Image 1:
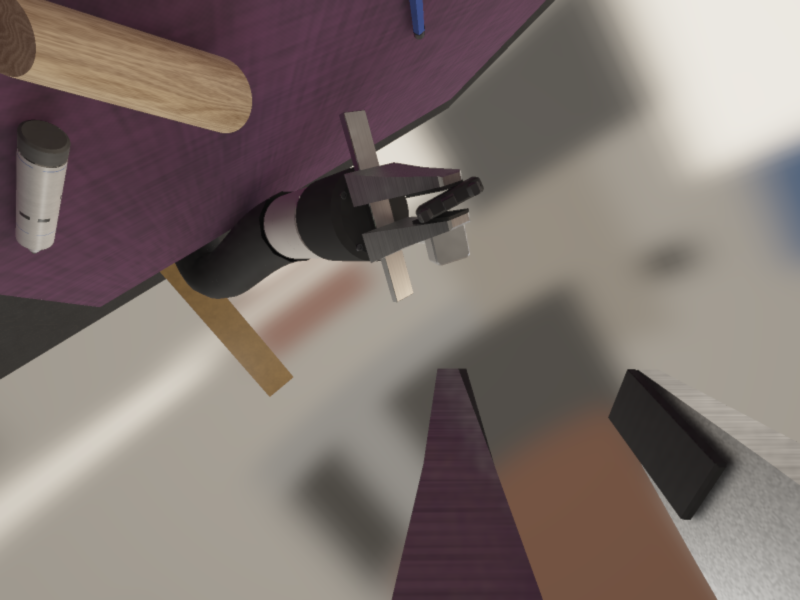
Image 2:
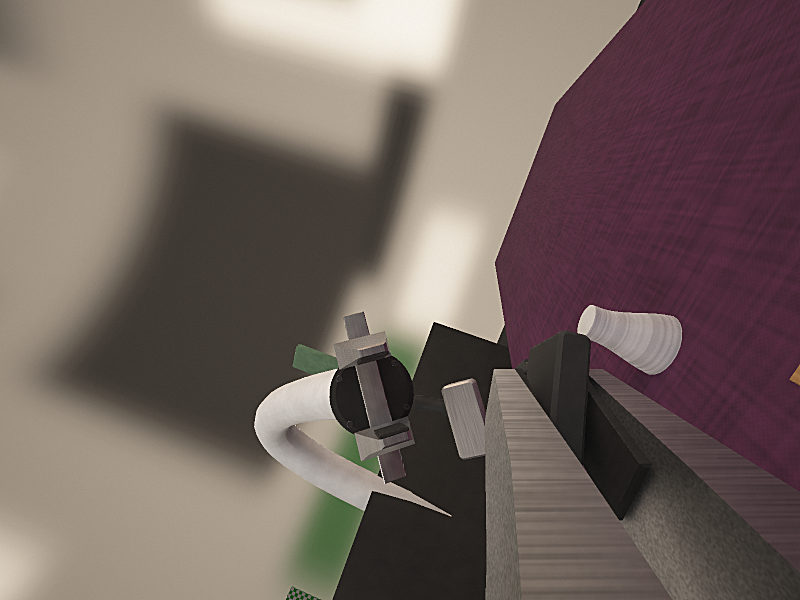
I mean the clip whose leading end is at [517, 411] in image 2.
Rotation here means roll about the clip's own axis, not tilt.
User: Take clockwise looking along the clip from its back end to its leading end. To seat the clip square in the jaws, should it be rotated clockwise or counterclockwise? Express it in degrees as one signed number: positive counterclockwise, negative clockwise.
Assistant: 13.7
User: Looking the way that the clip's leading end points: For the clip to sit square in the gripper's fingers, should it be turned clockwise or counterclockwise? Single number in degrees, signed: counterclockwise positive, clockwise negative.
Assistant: 13.7
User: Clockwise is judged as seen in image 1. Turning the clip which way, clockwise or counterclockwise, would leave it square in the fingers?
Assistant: clockwise
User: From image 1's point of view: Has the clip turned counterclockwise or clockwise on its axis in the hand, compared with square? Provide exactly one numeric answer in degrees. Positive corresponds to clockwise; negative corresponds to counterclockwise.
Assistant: -13.7
